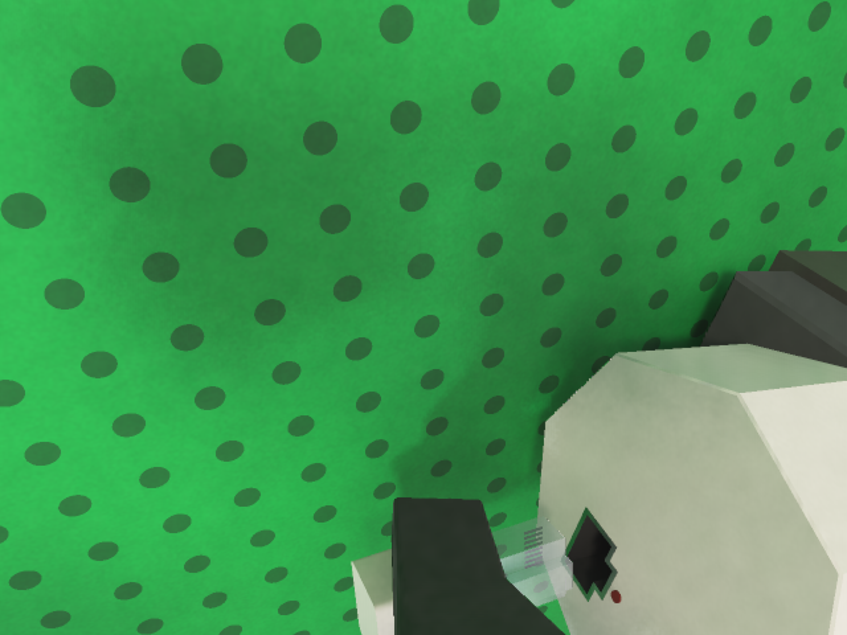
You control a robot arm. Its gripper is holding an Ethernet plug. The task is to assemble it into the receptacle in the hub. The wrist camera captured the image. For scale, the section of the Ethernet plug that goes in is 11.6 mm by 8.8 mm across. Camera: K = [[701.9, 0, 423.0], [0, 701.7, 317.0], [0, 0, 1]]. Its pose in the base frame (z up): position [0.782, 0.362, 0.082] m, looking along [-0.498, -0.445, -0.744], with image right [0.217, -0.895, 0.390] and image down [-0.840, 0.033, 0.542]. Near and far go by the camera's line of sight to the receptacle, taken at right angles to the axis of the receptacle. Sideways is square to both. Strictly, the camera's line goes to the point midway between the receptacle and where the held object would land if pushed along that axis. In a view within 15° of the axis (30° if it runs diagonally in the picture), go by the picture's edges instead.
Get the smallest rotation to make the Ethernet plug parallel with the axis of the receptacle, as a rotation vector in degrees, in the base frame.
[1, 0, -11]
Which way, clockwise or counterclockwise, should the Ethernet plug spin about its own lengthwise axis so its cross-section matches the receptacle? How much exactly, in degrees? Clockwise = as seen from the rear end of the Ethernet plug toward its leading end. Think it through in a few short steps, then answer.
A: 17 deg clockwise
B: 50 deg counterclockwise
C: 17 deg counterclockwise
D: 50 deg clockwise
Across its leading end, its midline runs from (555, 526) to (555, 583)
Matched to the receptacle, that would run from (560, 532) to (550, 576)
So it's rolled about 17° counterclockwise
So: A
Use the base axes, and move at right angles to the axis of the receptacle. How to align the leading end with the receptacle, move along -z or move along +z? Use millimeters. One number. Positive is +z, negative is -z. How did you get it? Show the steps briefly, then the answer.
Move down in the image ≈ 1.0 mm, along [-0.55, 0.00, 0.84]
Move farther from the camera ≈ -0.6 mm, along [-0.84, 0.00, -0.55]
z: 1.0 × 0.84 + -0.6 × -0.55 = 1.2 mm
So: 1.2
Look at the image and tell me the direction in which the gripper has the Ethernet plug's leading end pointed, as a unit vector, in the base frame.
[0.19, -0.98, 0.01]
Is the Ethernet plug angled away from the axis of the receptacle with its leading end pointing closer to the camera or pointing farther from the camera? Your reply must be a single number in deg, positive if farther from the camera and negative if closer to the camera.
-10
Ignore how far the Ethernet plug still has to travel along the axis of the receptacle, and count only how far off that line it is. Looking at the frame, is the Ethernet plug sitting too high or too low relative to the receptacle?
Too high
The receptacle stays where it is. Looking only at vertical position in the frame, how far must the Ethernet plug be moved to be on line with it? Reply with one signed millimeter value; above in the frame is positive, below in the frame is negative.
-1.0 mm
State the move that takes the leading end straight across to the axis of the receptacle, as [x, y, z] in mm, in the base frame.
[0.0, 0.0, 1.2]
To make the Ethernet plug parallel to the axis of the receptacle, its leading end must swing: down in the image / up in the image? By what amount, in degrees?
Down, 5 deg
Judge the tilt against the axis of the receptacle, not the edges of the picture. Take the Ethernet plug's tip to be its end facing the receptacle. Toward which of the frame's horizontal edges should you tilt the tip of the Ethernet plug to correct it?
Toward the bottom edge
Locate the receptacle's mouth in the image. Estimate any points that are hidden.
(587, 554)
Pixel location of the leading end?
(555, 555)
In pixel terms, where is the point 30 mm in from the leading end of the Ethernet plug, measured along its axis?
(386, 613)
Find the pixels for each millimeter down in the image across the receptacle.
6.3
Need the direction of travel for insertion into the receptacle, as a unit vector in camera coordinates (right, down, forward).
[0.89, -0.03, 0.45]
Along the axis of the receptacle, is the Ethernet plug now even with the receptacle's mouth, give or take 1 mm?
No
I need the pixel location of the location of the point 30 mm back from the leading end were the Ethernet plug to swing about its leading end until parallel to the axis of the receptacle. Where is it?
(391, 592)
